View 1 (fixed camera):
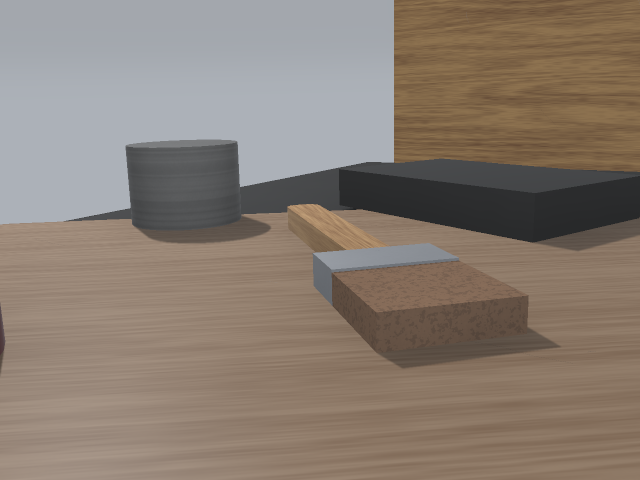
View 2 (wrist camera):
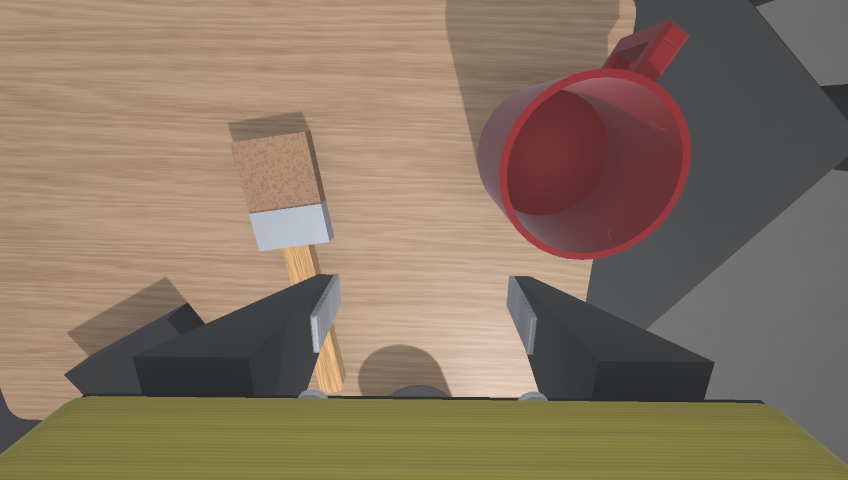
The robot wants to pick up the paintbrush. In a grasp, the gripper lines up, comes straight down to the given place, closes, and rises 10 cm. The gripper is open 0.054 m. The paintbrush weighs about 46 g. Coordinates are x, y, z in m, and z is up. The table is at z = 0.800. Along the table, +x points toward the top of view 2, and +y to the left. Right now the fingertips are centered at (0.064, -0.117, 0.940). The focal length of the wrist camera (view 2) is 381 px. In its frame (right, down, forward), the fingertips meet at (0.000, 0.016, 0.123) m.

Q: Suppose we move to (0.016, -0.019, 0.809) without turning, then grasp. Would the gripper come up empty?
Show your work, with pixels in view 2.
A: Open fingertips: (244, 270) and (322, 270)
Their height above the table: 0.009 m
Way in: clear.
The fingers overlap it by 0.003 m from their tips.
Width at the pads: 0.017 m
Once gripped, the pads press on it head-on.
Weight: about 46 g
Center of mass: (298, 248), 0.016 m horizontally from the middle of where it's gripped
The pads can hold that.
Answer: No

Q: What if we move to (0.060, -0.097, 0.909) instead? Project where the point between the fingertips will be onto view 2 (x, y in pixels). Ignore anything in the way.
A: (375, 265)

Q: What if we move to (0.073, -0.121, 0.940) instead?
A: (437, 264)
